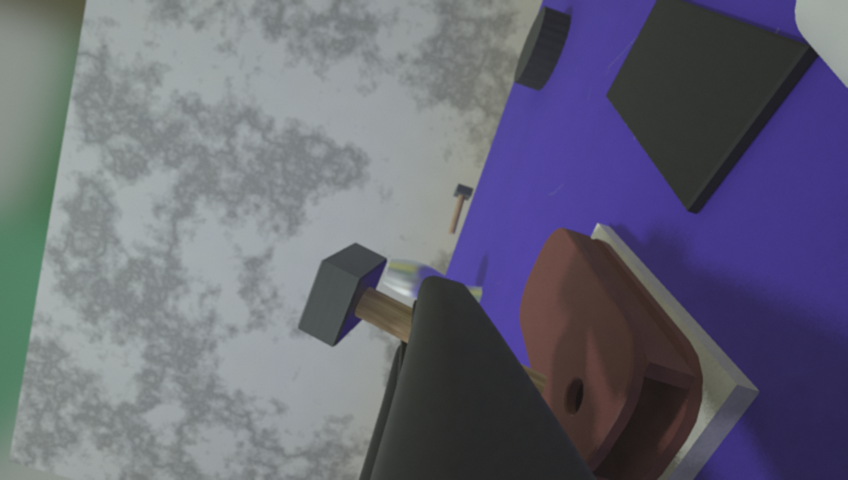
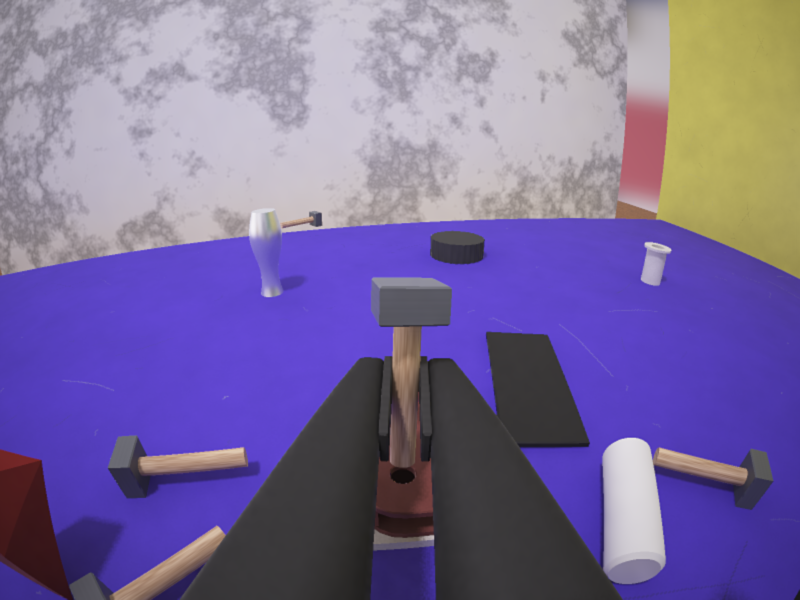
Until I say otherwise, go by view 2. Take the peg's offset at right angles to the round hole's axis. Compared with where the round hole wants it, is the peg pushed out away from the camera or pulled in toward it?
Pulled in
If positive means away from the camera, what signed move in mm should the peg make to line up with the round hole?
+2 mm
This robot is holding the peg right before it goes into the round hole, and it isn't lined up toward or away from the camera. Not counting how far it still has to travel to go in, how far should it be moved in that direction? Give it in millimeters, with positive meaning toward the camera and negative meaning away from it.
-2 mm
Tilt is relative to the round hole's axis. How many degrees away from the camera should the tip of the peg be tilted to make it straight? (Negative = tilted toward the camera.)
14°
